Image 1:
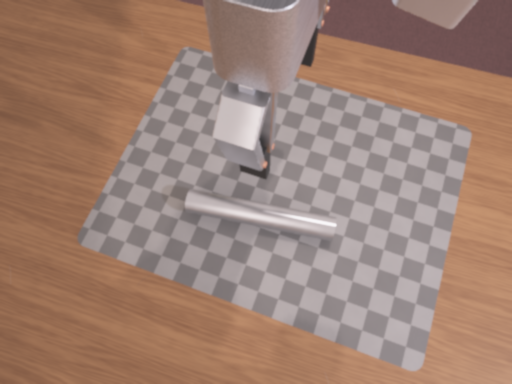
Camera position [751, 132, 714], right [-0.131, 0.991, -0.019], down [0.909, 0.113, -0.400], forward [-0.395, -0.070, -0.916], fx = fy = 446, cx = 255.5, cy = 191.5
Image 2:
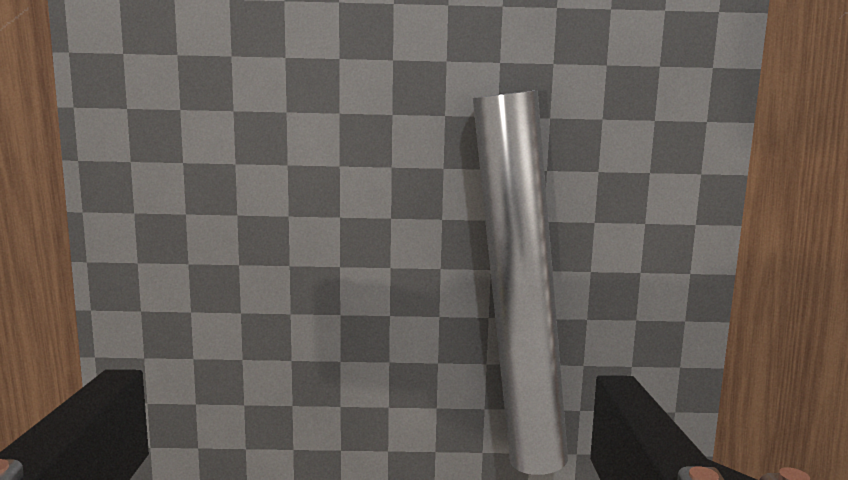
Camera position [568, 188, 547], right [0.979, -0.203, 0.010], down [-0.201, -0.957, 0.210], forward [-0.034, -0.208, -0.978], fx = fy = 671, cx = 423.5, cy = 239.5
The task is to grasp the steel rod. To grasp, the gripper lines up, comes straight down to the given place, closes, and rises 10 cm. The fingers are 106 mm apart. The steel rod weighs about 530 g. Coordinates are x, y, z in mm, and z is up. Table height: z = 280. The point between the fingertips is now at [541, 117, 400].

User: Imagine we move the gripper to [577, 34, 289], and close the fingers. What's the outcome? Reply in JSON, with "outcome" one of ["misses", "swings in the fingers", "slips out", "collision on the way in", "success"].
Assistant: {"outcome": "swings in the fingers"}

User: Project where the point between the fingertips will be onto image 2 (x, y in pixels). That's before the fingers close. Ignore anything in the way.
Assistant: [513, 455]

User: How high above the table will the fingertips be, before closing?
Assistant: 9 mm

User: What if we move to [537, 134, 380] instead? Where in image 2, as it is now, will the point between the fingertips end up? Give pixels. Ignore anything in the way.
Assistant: [345, 326]

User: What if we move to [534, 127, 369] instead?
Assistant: [346, 339]
